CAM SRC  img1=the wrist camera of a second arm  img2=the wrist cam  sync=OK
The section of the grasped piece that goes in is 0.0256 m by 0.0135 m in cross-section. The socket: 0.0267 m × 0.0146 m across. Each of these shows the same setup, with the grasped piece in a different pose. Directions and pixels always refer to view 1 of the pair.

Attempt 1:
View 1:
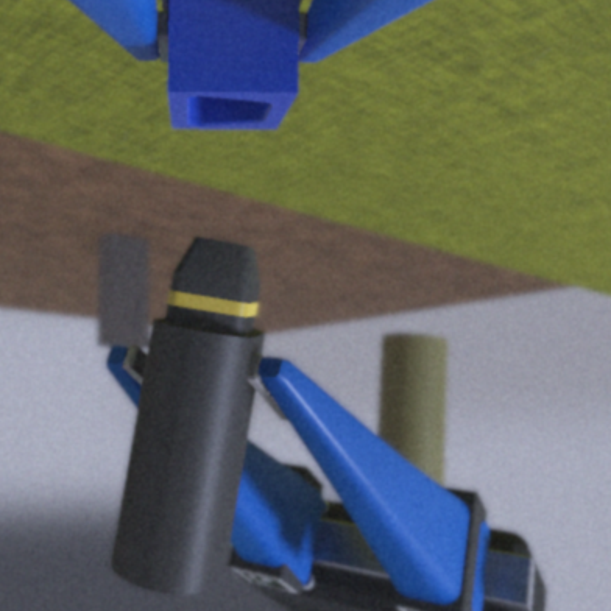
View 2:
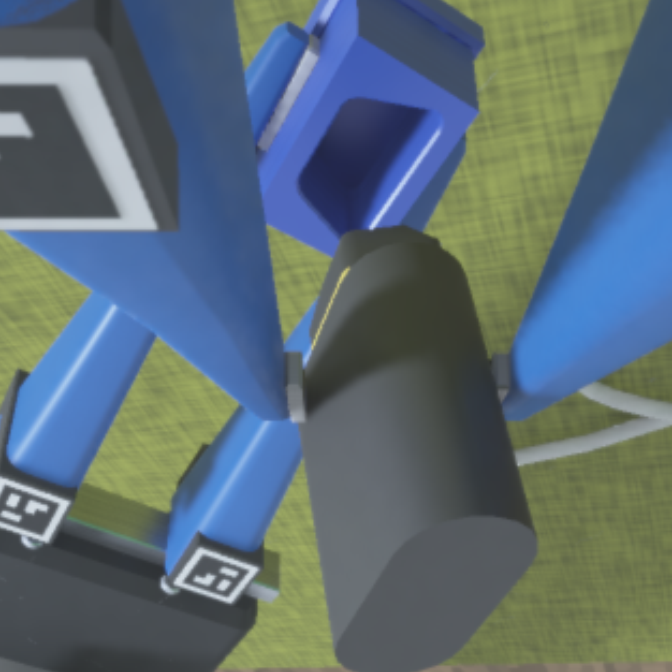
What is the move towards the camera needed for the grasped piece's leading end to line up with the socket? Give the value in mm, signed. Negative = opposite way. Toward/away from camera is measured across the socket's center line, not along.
-0.4
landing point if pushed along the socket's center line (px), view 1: (228, 112)

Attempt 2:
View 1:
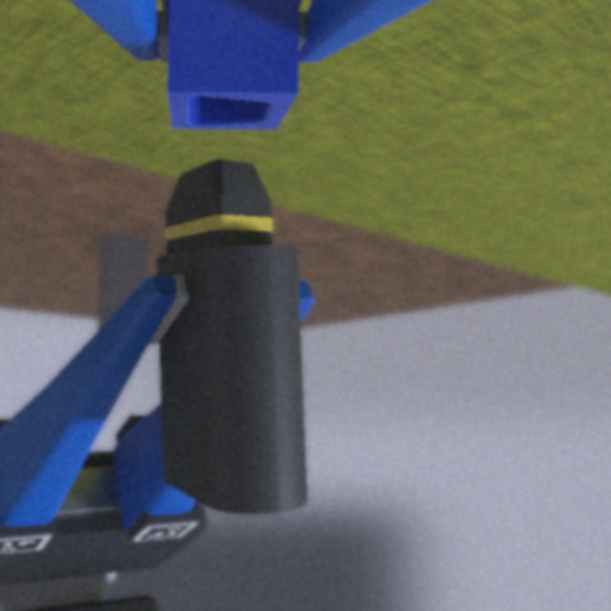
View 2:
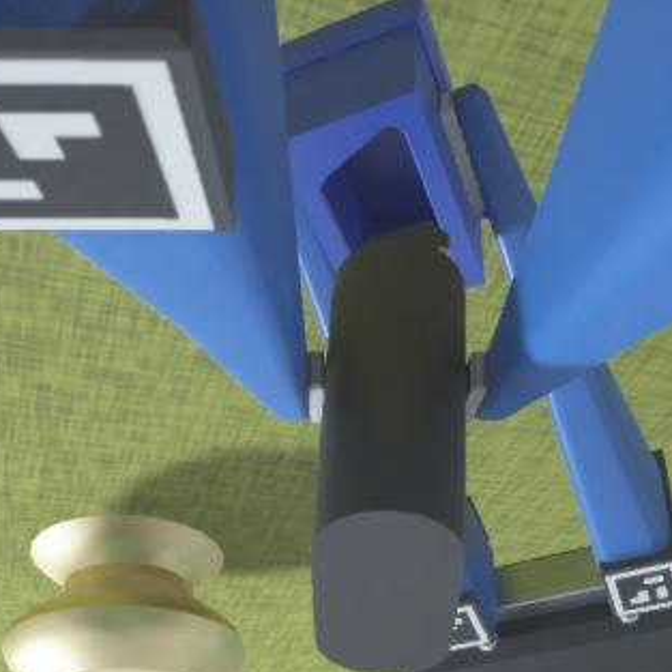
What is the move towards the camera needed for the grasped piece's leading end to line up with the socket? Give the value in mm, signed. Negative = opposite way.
-1.7
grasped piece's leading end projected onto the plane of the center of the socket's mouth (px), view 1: (219, 110)

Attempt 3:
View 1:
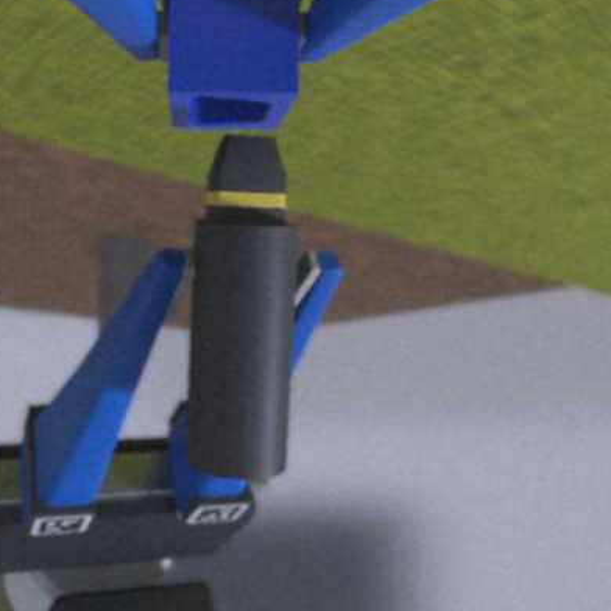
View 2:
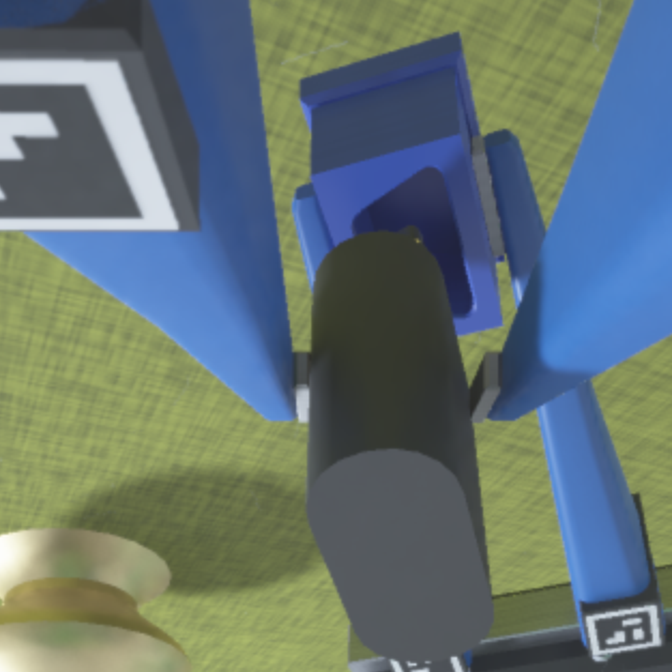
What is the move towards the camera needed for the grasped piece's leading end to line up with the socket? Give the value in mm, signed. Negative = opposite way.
-0.6
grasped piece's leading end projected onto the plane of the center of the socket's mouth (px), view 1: (247, 112)

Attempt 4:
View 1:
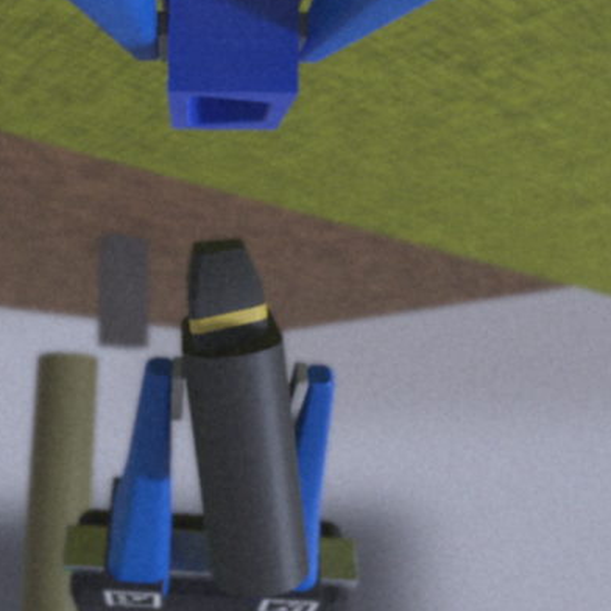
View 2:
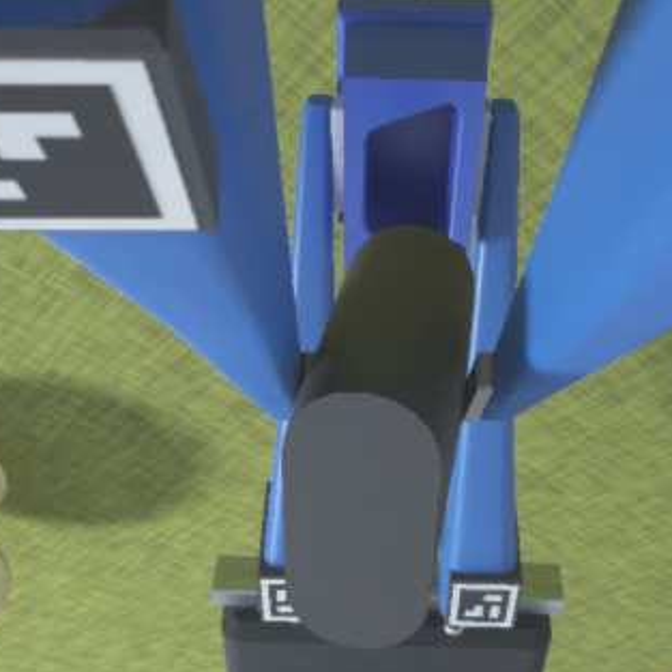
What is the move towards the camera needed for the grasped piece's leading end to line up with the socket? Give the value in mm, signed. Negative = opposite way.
-3.8
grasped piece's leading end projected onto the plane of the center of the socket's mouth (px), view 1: (219, 108)

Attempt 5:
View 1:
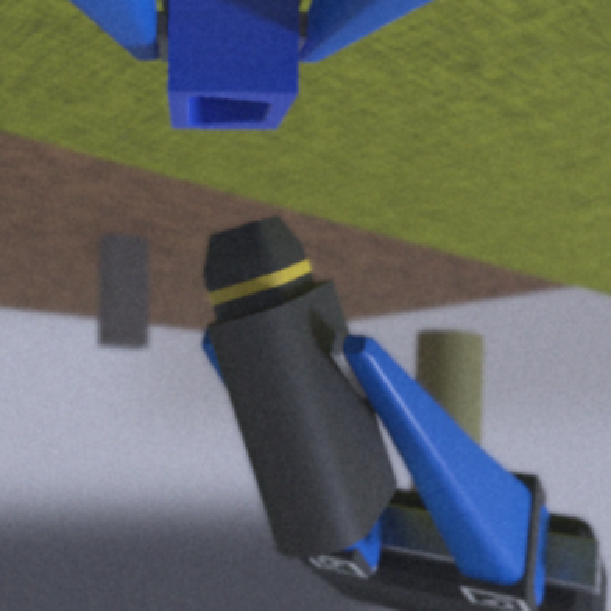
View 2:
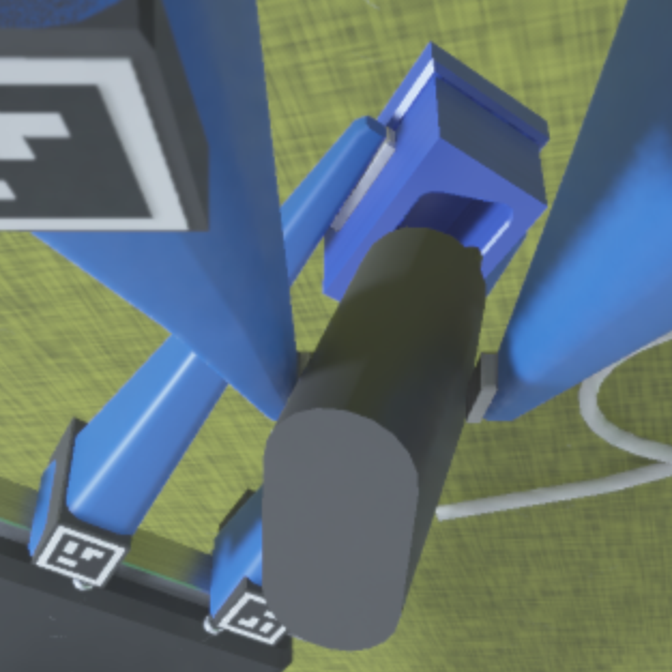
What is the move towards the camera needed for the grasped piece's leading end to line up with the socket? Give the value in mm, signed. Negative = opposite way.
5.8
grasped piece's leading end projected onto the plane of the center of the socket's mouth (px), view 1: (248, 118)
